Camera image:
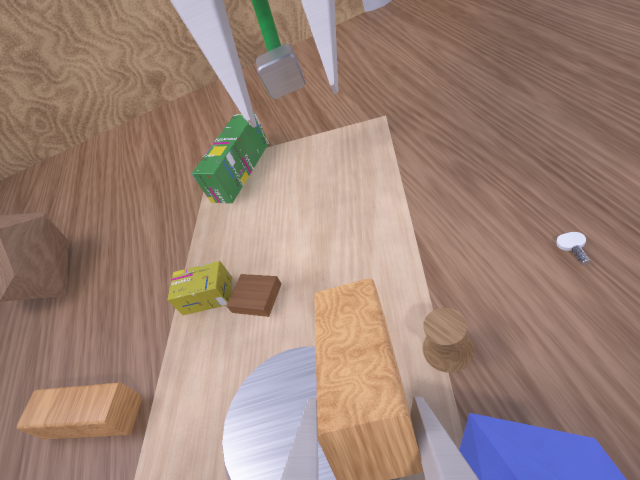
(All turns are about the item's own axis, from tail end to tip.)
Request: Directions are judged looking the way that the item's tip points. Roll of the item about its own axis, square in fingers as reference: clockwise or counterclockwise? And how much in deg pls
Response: Counterclockwise, 18°
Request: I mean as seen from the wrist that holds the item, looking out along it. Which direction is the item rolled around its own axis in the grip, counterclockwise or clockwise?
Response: Counterclockwise
